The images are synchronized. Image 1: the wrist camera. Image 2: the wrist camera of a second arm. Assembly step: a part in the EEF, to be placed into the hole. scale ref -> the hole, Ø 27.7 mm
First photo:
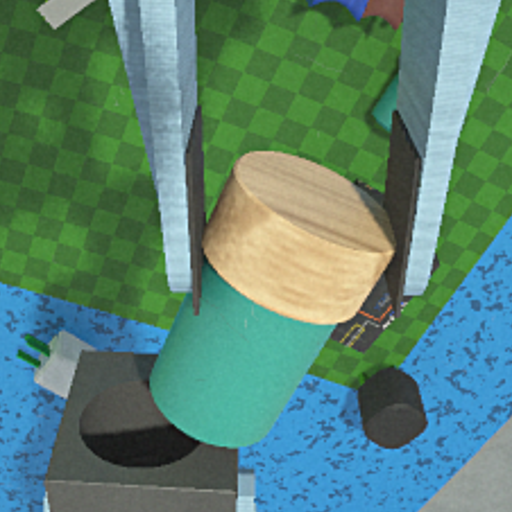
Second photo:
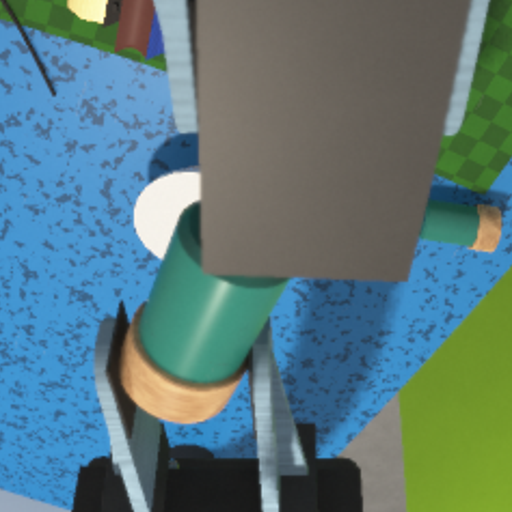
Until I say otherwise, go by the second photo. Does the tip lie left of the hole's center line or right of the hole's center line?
left

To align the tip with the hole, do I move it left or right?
right
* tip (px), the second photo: (241, 233)
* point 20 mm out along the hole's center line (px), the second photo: (302, 284)
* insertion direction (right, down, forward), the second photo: [0.05, -0.67, -0.74]
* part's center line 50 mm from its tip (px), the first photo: (316, 205)
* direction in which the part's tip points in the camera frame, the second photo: [0.37, -0.63, -0.68]
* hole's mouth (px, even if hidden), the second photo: (310, 215)
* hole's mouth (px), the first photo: (143, 421)

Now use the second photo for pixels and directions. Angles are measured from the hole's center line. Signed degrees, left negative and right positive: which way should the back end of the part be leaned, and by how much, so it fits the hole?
+19°

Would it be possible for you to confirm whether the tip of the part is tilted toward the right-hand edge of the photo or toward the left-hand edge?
It is tilted toward the right-hand edge.
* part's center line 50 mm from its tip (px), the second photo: (177, 370)
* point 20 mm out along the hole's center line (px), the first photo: (140, 347)
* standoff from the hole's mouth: 6 mm
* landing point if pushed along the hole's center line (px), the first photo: (208, 424)
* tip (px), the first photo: (209, 403)
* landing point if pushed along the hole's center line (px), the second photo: (242, 212)

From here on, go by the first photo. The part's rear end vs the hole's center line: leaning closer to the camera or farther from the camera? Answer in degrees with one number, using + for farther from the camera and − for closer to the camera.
-2

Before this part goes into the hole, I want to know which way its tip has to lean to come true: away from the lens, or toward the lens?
Toward the lens

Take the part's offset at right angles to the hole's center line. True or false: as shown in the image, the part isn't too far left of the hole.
True

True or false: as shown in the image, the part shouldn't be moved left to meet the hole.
False
